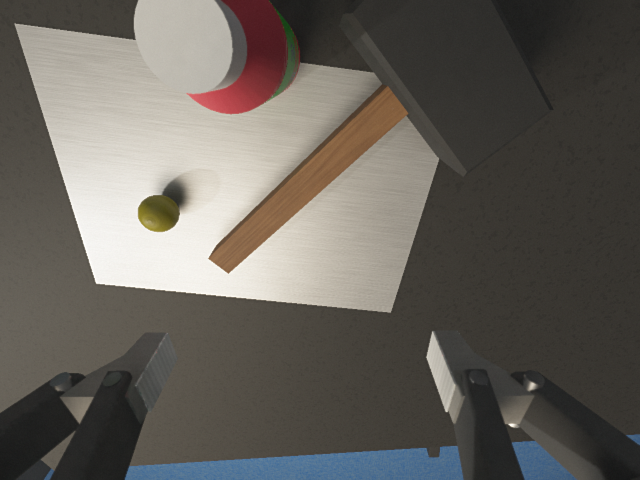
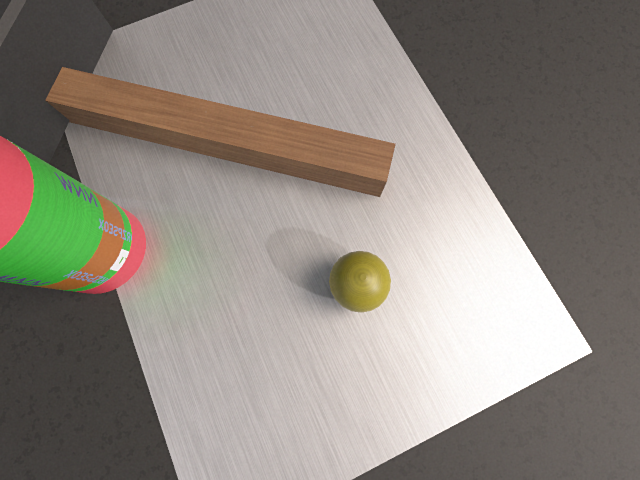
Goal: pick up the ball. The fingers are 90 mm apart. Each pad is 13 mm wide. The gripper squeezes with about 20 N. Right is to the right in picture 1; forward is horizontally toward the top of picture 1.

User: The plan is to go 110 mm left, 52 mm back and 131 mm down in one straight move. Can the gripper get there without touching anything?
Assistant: Yes.
